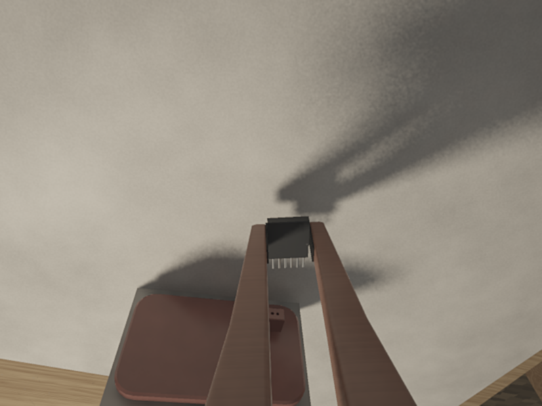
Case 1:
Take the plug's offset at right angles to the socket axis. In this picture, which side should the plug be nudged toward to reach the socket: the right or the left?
It should be nudged toward the left.
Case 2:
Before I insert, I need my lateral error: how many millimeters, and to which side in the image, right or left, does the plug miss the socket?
4 mm, right
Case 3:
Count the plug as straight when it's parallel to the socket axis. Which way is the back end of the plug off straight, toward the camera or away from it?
Toward the camera, by 3°.
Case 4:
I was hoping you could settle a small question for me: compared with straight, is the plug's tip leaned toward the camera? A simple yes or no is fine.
No
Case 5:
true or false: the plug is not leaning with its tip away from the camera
false
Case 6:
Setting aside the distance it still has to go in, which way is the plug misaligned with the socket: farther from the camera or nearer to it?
Farther
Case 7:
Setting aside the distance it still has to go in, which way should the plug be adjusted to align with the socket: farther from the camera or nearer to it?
Nearer
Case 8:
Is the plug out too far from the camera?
Yes
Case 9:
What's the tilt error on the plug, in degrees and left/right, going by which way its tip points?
12° right
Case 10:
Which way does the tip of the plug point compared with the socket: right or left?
Right
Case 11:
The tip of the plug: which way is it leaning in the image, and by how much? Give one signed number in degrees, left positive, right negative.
-12°
